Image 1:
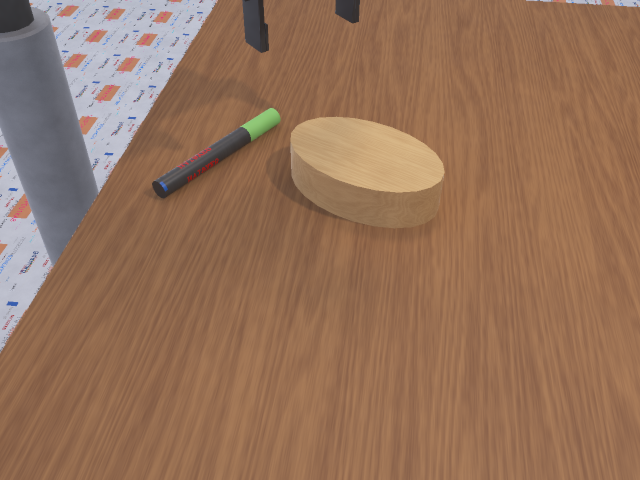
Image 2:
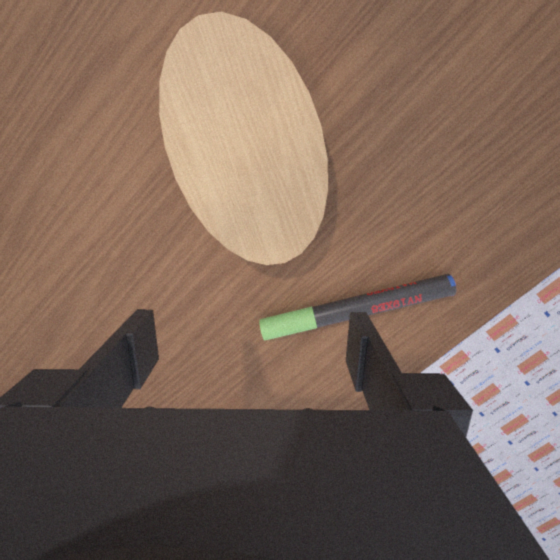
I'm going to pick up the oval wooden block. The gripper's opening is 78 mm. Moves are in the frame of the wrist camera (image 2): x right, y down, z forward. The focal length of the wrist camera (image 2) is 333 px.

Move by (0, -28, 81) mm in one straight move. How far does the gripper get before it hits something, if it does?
All the way

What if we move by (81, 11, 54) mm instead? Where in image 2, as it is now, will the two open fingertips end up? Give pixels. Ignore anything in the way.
(333, 337) and (470, 339)

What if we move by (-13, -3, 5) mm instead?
(129, 326) and (314, 328)
